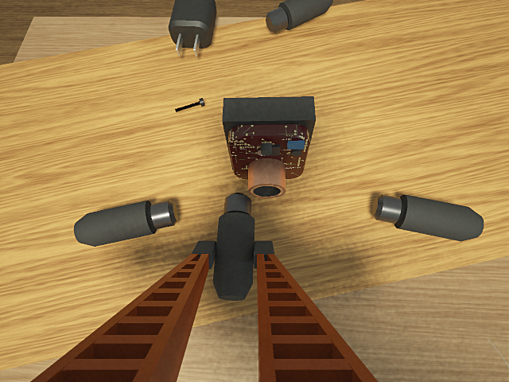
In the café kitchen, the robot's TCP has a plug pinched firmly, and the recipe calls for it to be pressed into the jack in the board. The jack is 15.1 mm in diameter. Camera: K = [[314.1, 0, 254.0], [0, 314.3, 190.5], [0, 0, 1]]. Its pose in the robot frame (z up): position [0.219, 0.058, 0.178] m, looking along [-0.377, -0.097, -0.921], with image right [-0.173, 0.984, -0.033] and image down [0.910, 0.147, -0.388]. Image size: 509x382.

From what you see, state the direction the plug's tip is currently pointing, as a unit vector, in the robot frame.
[-0.98, -0.14, -0.11]

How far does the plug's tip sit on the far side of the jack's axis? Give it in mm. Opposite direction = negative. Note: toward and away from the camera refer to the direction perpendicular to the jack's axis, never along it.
4.2

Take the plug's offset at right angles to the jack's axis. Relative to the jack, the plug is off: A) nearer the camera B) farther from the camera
B

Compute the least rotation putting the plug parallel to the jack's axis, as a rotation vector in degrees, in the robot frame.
[-1, 6, 1]

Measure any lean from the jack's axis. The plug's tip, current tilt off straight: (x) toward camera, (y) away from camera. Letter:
y

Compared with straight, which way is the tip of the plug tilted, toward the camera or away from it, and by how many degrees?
Away from the camera, 6°

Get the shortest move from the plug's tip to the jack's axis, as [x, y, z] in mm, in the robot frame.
[-2.7, 15.7, 3.5]

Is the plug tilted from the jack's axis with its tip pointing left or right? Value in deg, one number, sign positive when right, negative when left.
2

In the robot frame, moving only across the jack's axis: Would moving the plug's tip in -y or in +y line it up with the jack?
+y

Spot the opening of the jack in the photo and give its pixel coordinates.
[266, 191]

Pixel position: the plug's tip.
[238, 197]

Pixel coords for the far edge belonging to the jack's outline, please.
[266, 196]

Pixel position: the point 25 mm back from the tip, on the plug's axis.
[235, 239]

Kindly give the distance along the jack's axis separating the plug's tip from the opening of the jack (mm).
1.8

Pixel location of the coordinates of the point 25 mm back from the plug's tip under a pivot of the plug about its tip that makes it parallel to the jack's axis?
[237, 241]

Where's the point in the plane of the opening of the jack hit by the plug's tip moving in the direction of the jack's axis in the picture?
[238, 194]
